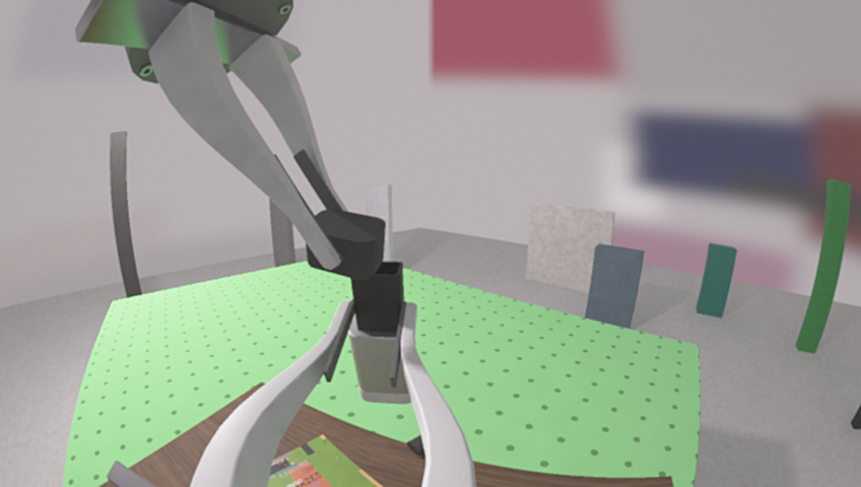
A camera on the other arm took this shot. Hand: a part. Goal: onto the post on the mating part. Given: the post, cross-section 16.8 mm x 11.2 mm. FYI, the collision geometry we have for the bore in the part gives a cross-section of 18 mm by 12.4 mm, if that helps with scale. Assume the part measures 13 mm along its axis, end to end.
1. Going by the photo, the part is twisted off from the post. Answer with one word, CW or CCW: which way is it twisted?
CW

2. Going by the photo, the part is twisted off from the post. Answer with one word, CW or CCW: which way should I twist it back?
CCW

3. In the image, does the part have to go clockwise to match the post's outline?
No.

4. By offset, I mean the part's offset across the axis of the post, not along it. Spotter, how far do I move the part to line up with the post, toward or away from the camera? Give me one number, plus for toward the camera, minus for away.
-4.7 mm

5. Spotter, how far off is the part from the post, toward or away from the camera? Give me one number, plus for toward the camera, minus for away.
+4.7 mm

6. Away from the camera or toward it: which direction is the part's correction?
Away from the camera.

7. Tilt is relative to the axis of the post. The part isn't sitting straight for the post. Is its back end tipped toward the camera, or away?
Toward

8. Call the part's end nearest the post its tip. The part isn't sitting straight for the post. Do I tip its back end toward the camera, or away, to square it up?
Away

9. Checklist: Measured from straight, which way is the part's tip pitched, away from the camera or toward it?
The tip is pitched 11° away from the camera.

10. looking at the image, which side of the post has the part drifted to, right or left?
left

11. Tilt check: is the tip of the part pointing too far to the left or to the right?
left

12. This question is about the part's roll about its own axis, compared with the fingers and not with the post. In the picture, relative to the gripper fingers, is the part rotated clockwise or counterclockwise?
It's rotated clockwise.

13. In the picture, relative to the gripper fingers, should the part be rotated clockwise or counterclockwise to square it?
It should be rotated counterclockwise.
